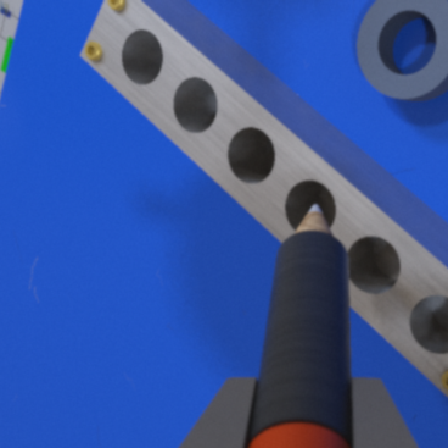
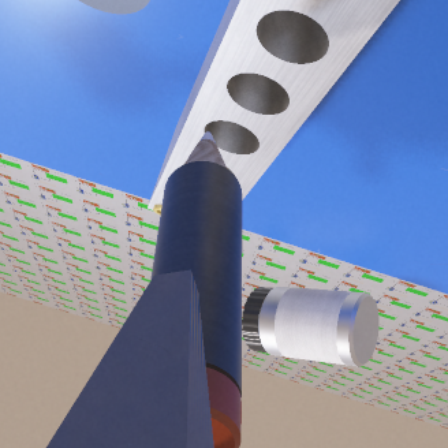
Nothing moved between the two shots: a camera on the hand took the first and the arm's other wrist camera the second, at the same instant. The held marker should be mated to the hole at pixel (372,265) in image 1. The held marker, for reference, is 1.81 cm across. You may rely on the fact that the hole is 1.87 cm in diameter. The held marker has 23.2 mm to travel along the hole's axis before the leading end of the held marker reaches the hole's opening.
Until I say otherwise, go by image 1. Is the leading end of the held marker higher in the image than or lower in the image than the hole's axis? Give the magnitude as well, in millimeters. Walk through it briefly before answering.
Leading end at (315, 207), hole at (372, 265)
Gap along the axis ≈ 23.2 mm
Pushed straight in, it lands at (348, 200)
Its miss has a component of 68.7 px up in the image
Scale that way ≈ 3.17 px/mm
Offset = 68.7 / 3.17 = 21.7 mm
=> 21.7 mm higher
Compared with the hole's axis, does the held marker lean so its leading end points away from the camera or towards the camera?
away
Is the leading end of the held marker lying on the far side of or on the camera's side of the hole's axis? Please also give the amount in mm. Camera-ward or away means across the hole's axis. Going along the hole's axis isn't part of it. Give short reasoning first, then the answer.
Image 1: leading end at (315, 207), hole at (372, 265)
Image 2: leading end at (207, 134), hole at (292, 38)
Let g be the gap along the axis, d the offset away from image 1's camera, and s the offset downward in image 1
s ≈ -21.7 mm
In image 1 it looks 7.8 mm out along the axis: 0.4 g + 0.91 d + 0.12 s = 7.8
In image 2 it looks 28.7 mm out along the axis: 0.78 g + 0.42 d - 0.46 s = 28.7
Solving: g = 23.4 mm, d = 1.2 mm
=> 1.2 mm to the far side
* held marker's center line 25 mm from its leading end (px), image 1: (312, 254)
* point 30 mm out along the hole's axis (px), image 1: (333, 283)
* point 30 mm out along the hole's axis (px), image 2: (260, 140)
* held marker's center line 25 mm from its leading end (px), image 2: (203, 187)
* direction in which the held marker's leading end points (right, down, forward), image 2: [0.00, -0.69, 0.72]
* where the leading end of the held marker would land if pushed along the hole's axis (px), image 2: (232, 62)
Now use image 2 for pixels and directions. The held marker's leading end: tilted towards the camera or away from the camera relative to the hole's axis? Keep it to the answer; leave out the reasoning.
away
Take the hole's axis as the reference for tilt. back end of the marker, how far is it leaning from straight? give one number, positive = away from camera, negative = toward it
-32°
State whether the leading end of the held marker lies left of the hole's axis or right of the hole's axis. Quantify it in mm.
12.8 mm left
